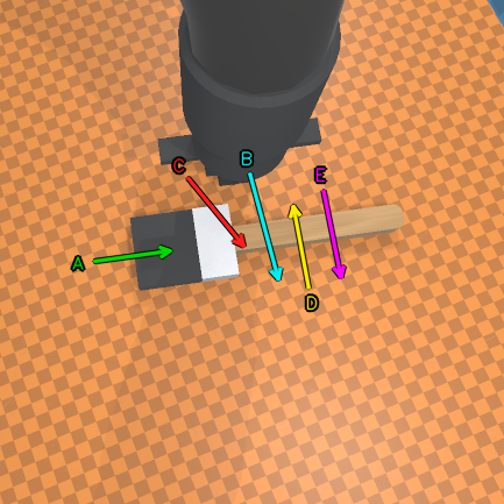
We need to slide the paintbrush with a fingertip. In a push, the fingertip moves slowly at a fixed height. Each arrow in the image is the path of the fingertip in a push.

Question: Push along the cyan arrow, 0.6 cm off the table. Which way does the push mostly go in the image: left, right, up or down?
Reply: down

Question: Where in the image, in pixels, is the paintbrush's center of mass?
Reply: (237, 240)

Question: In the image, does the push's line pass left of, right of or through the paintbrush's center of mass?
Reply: Right of it

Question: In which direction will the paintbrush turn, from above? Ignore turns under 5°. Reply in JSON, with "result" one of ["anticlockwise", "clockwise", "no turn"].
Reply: {"result": "clockwise"}
